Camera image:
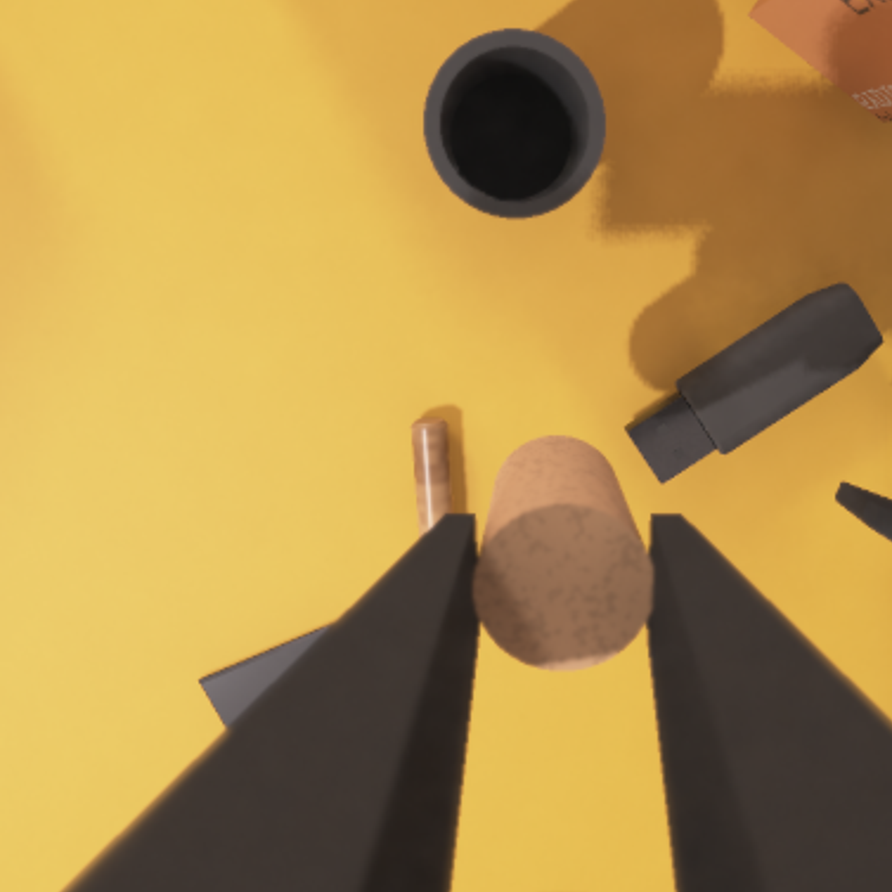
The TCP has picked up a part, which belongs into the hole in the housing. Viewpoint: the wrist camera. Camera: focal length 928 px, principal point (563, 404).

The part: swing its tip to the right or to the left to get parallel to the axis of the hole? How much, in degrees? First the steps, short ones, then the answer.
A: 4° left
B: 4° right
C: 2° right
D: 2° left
Tip at (556, 495)
30 mm back along its center line: (564, 588)
If it were straight, that would be at (574, 583)
The difference has a component of 10.1 px to the left
At about 9.06 px/mm, that's 10.1 / 9.06 = 1.1 mm
Its tail end leans asin(1.1 / 30) = 2° that way, so its tip points to the right
=> D
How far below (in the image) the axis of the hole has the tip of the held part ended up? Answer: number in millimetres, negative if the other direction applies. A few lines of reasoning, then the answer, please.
Tip at (556, 495), hole at (515, 125)
Gap along the axis ≈ 1.4 mm
Pushed straight in, it lands at (555, 492)
Its miss has a component of 366.3 px toward the bottom of the picture
Scale that way ≈ 7.28 px/mm
Offset = 366.3 / 7.28 = 50.3 mm
=> 50.3
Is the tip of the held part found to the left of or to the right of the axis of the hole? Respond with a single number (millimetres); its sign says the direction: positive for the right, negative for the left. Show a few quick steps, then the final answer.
Tip at (556, 495), hole at (515, 125)
Gap along the axis ≈ 1.4 mm
Pushed straight in, it lands at (555, 492)
Its miss has a component of 37.9 px to the right
Scale that way ≈ 7.31 px/mm
Offset = 37.9 / 7.31 = 5.2 mm
=> 5.2
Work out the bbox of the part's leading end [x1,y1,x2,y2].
[493, 435, 618, 553]
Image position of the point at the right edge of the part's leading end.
(618, 495)
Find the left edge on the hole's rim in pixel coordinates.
(439, 125)
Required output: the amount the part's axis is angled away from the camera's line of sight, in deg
20°
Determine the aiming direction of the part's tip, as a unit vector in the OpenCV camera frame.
[-0.04, -0.24, 0.97]
